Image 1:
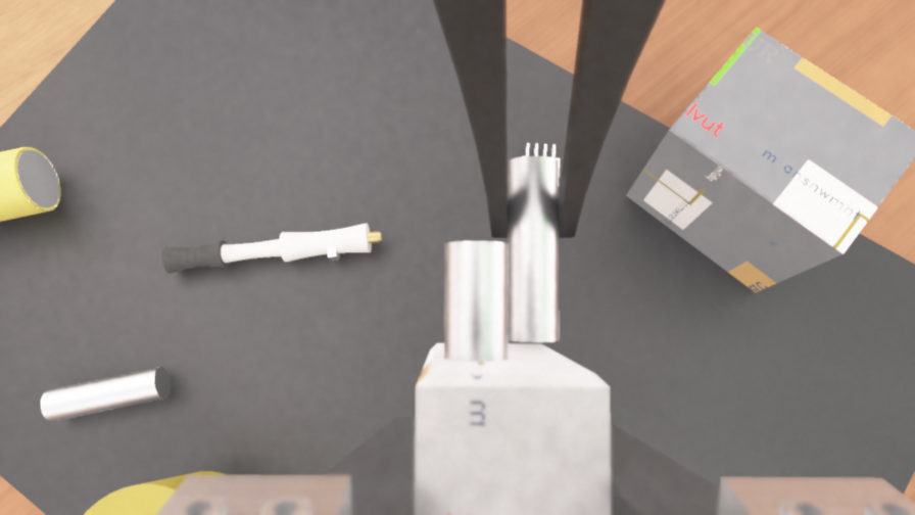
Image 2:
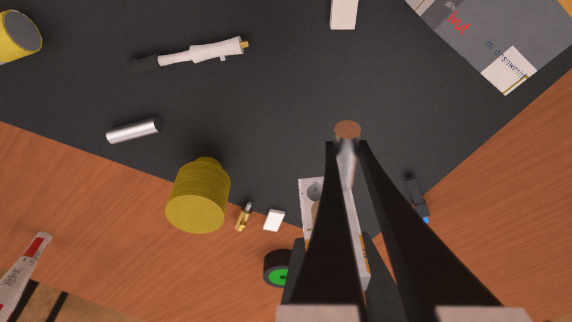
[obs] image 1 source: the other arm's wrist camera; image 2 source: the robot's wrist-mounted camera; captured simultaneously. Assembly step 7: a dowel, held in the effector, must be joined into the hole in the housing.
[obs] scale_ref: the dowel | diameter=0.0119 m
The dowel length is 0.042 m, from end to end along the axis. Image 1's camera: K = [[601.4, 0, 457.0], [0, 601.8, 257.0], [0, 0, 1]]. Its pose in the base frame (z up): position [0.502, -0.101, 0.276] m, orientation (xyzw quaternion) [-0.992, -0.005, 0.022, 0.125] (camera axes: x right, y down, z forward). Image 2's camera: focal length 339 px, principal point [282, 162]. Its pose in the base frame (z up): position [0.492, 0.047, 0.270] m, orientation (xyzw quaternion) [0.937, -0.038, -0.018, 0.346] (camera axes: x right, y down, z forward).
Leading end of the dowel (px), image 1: [532, 340]
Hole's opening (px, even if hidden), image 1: [472, 347]
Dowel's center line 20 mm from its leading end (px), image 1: [532, 254]
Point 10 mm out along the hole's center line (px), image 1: [472, 302]
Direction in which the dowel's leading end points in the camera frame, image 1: [-0.01, 1.00, -0.06]
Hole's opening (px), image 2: [317, 192]
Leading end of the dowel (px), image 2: [342, 182]
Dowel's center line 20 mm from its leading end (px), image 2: [344, 159]
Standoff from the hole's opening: 1.4 mm
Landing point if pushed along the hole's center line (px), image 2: [342, 183]
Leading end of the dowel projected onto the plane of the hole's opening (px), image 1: [532, 346]
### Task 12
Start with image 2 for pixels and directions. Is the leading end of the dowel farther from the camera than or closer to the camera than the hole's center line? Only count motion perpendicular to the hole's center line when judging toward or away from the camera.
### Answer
Farther
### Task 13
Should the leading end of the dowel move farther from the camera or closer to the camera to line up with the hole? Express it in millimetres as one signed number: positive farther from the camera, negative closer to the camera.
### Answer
-6.7
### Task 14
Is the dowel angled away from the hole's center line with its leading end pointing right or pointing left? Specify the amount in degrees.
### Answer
0.0°
